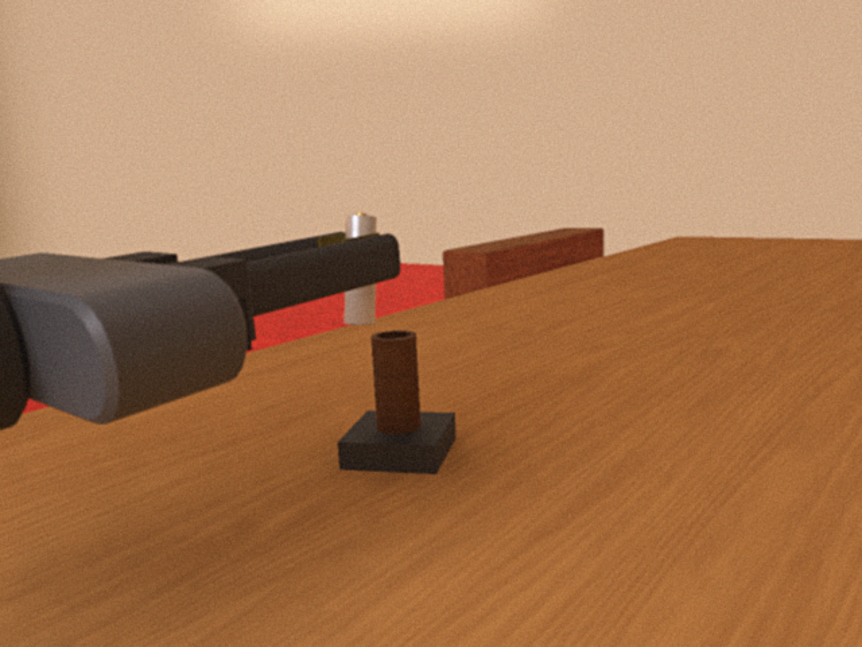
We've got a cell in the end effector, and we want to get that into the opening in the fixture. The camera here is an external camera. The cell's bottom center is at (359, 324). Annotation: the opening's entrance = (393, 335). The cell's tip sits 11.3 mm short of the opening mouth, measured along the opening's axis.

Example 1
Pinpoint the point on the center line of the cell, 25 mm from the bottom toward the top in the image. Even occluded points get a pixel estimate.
(360, 270)
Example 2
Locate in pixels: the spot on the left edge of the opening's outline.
(376, 336)
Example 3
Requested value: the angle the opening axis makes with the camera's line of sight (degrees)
78
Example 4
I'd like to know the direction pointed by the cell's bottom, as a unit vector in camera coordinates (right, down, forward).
[-0.02, 1.00, 0.05]
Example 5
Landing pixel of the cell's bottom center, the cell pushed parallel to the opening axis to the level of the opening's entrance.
(361, 347)
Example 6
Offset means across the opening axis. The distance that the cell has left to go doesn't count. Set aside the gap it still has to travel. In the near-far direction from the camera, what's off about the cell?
It's too near the camera.
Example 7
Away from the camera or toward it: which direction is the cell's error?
Toward the camera.
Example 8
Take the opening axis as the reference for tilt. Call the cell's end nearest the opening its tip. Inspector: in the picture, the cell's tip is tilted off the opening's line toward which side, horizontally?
Left
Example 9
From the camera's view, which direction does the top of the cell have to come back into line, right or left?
Left
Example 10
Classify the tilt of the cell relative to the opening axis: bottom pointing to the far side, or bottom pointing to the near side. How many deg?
9° to the near side
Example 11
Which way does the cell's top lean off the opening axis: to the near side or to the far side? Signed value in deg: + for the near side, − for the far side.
-9
